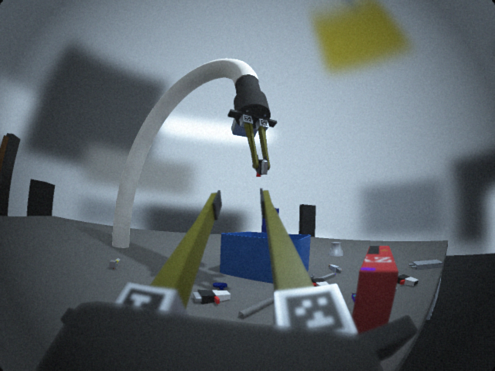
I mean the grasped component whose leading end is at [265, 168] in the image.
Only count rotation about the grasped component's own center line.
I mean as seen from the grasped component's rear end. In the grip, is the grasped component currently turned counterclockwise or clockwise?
Clockwise
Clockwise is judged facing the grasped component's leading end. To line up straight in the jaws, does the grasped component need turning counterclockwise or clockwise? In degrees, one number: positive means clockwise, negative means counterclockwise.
9
